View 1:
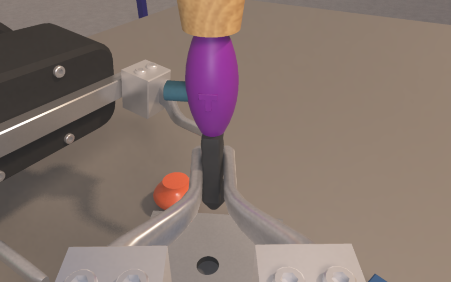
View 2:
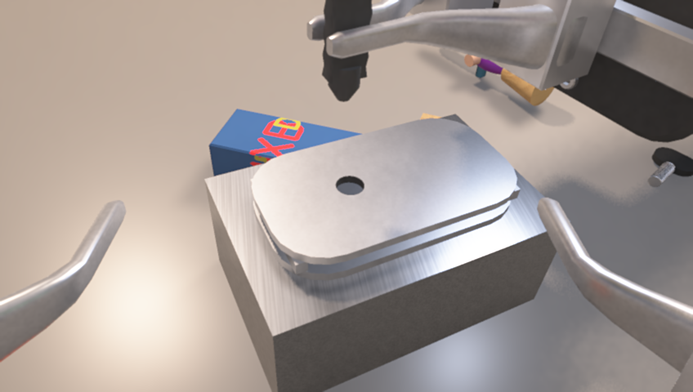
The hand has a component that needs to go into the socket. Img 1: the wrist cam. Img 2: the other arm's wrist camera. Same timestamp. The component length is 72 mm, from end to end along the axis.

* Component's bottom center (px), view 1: [213, 206]
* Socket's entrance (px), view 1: [207, 265]
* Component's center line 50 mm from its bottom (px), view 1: [211, 39]
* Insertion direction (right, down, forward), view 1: [0.02, 0.83, 0.55]
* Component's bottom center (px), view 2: [343, 98]
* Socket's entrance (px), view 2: [350, 185]
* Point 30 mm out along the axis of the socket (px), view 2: [357, 81]
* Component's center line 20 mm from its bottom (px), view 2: [348, 10]
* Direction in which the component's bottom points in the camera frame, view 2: [-0.06, 0.75, 0.65]
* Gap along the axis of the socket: 24.8 mm
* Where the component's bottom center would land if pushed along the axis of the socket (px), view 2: [339, 181]
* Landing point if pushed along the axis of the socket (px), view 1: [216, 261]

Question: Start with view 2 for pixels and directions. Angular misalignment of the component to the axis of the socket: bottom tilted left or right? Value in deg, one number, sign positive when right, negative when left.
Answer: -0.4

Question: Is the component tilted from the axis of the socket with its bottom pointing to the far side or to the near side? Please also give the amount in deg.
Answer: Near side, 1.9°

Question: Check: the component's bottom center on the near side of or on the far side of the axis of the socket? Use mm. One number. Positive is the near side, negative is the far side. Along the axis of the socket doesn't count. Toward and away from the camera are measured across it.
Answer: -1.4

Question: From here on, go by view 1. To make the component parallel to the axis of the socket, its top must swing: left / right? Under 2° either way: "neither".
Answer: neither

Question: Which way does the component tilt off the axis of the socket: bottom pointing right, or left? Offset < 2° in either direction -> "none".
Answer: none
